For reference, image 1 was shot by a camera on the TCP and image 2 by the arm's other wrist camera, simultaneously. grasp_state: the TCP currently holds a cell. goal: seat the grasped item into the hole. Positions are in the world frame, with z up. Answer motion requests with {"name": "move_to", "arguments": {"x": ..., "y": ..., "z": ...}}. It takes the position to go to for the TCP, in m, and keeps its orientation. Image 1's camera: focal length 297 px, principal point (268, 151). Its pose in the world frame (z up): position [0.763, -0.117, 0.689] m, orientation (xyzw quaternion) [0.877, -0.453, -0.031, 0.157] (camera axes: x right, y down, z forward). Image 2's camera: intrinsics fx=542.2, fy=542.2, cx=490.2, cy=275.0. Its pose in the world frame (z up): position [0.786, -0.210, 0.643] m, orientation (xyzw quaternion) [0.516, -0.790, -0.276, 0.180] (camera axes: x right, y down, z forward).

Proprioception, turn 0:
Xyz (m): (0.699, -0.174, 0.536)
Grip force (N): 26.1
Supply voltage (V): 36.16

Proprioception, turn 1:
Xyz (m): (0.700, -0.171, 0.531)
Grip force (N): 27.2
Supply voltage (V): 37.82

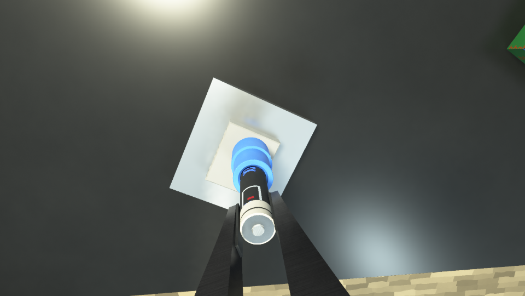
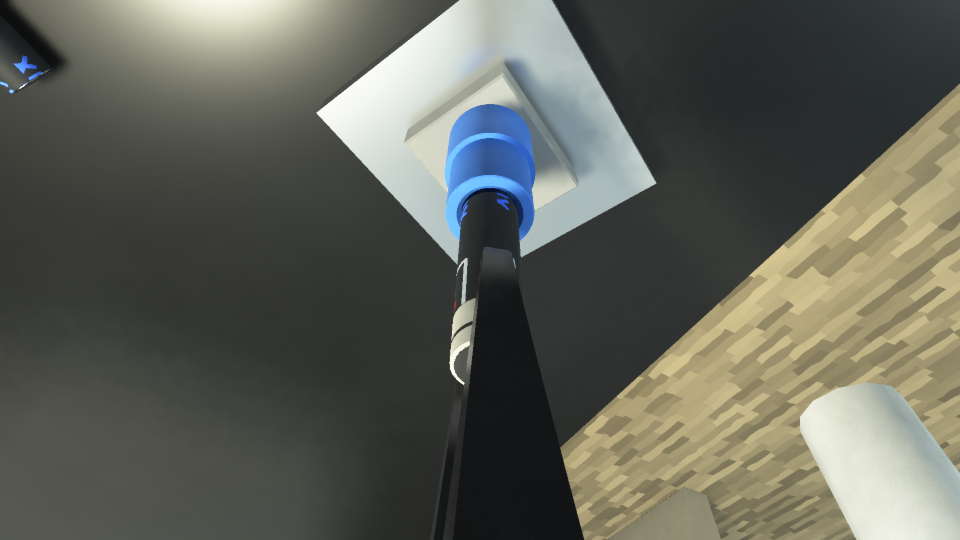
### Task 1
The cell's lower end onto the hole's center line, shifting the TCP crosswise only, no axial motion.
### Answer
{"name": "move_to", "arguments": {"x": 0.700, "y": -0.171, "z": 0.531}}

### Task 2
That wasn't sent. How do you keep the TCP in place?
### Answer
{"name": "move_to", "arguments": {"x": 0.700, "y": -0.171, "z": 0.531}}

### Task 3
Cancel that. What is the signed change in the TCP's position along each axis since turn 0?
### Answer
(0.001, 0.003, -0.005)
